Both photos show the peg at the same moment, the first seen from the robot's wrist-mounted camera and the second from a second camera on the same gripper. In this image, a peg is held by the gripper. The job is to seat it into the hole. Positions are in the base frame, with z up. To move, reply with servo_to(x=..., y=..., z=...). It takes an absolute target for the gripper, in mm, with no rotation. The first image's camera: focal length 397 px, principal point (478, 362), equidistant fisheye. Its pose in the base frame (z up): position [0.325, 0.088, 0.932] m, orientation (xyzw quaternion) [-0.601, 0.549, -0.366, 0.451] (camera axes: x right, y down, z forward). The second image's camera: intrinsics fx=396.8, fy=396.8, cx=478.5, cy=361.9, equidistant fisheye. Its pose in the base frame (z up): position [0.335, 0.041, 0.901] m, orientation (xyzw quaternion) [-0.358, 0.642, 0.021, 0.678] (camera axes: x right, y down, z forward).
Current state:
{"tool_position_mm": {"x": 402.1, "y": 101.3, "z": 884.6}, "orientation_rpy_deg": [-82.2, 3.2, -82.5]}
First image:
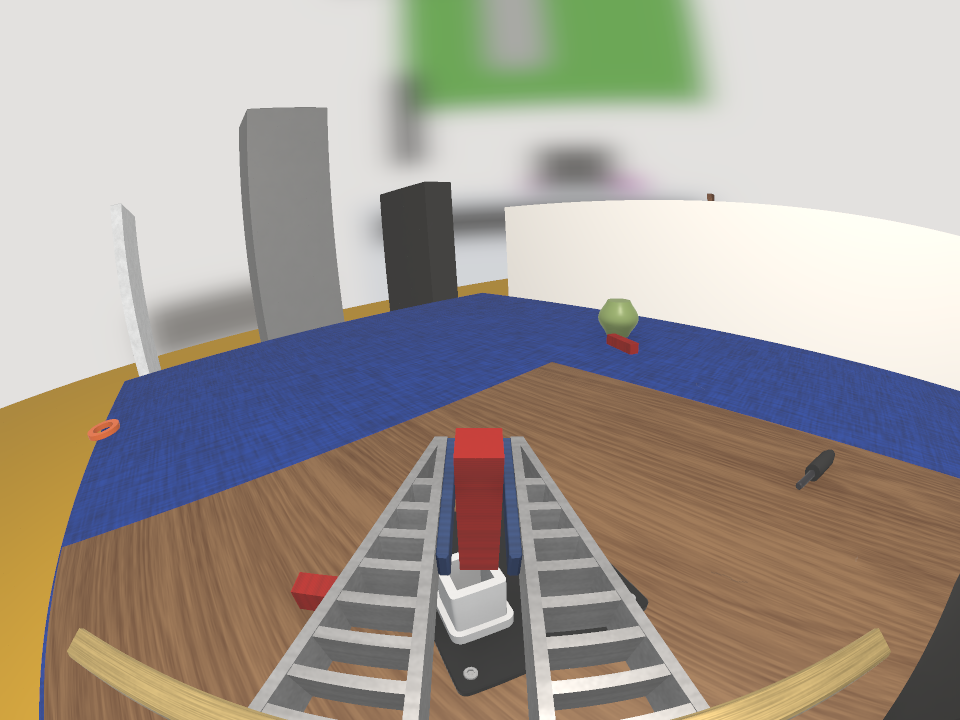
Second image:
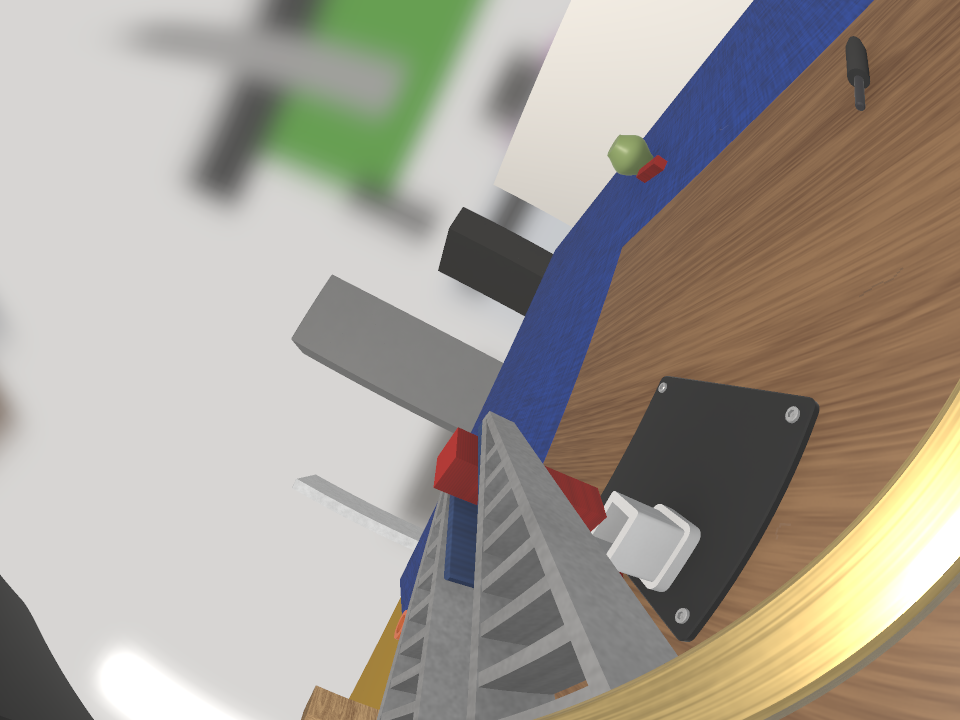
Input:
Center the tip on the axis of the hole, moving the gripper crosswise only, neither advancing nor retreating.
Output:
servo_to(x=404.5, y=105.2, z=884.6)
